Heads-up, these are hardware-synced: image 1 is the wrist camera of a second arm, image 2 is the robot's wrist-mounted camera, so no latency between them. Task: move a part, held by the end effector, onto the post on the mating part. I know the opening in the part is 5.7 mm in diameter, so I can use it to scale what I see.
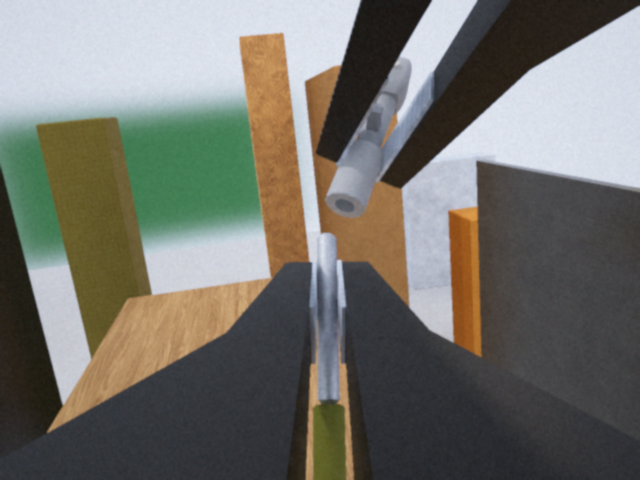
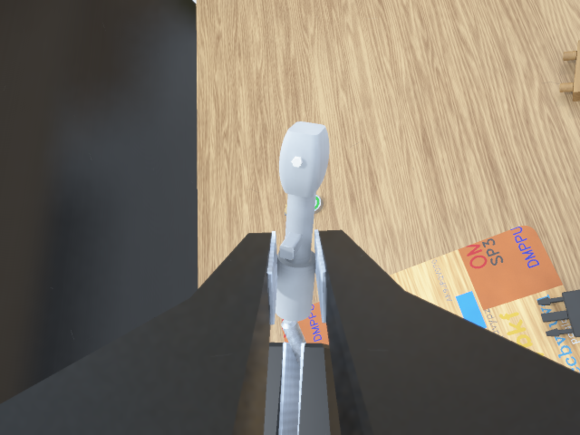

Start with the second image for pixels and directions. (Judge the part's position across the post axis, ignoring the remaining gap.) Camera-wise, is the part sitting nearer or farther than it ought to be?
nearer
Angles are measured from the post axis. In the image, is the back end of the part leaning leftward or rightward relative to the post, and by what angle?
Rightward, 21°
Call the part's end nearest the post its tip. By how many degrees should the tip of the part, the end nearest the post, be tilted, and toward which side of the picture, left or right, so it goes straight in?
21° to the right
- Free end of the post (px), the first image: (326, 235)
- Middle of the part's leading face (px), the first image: (344, 205)
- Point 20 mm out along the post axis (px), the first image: (325, 169)
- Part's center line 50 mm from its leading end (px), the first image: (392, 82)
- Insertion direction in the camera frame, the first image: [0.01, 0.93, -0.37]
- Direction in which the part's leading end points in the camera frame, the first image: [-0.32, 0.81, -0.48]
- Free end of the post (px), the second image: (288, 320)
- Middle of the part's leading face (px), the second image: (292, 309)
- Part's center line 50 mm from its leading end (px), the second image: (305, 154)
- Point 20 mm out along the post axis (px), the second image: (267, 273)
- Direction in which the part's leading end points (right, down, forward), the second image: [-0.06, 0.88, 0.47]
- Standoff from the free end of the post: 7.3 mm
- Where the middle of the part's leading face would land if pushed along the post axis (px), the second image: (300, 326)
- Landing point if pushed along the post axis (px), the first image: (345, 230)
